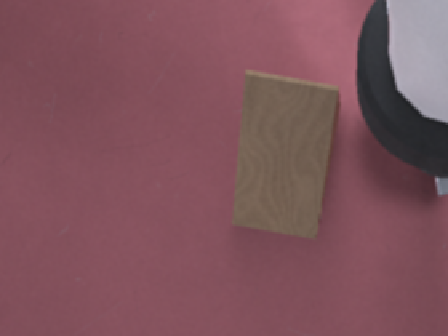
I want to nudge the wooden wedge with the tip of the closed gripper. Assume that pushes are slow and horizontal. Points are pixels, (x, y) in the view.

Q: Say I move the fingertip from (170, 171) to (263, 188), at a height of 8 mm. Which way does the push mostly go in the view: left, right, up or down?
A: right

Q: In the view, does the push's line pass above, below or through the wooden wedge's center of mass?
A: Below it

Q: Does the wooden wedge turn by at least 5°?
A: Yes.
